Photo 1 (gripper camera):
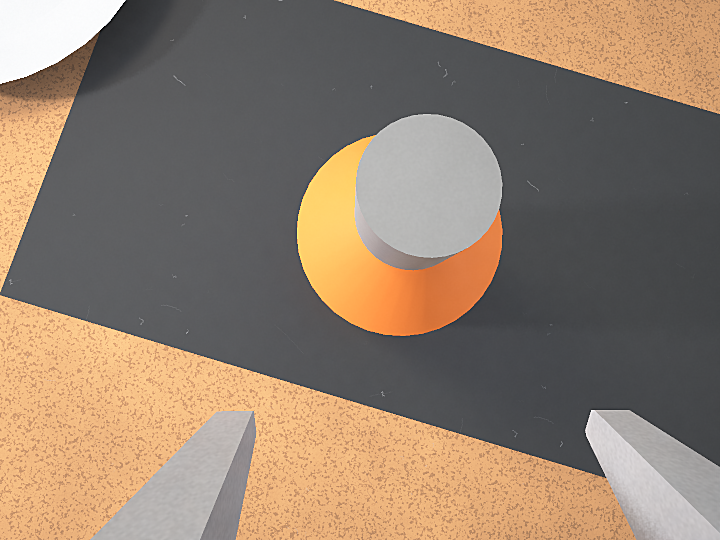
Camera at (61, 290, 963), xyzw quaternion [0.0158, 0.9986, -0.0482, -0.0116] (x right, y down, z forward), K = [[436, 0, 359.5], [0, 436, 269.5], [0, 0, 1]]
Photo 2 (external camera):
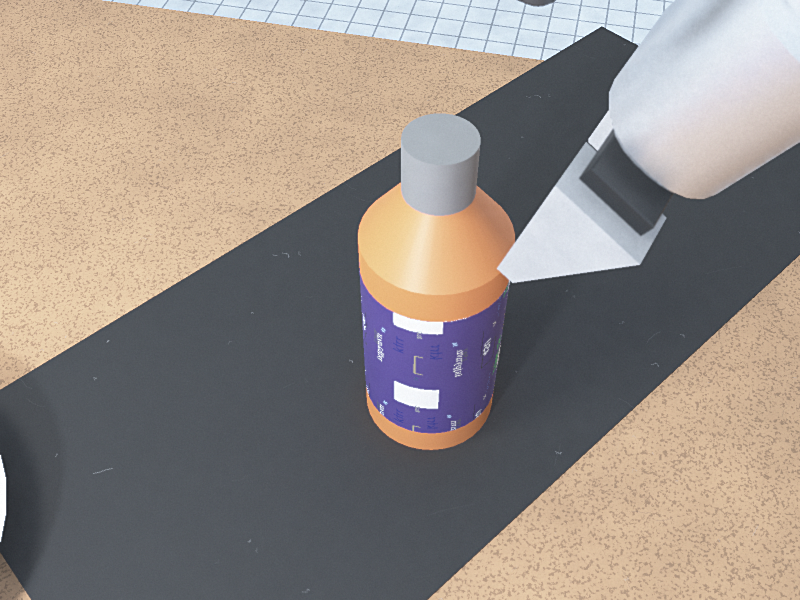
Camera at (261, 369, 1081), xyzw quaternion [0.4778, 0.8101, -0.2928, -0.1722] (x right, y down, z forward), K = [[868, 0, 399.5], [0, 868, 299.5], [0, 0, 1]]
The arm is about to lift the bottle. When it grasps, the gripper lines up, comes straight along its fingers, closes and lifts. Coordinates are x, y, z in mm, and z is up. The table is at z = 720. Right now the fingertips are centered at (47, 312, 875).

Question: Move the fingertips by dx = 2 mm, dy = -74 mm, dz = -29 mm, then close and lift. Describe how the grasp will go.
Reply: It's held firmly, and lifts cleanly.

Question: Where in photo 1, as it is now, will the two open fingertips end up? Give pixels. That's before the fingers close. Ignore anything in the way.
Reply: (269, 121) and (504, 124)

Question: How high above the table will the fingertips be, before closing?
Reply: 126 mm

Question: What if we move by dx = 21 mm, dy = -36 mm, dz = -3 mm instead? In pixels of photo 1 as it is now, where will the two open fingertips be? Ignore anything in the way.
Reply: (154, 244) and (467, 246)

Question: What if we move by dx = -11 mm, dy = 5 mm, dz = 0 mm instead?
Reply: (311, 448) and (644, 446)

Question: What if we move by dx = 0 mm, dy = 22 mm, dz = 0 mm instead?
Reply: (256, 537) and (597, 534)
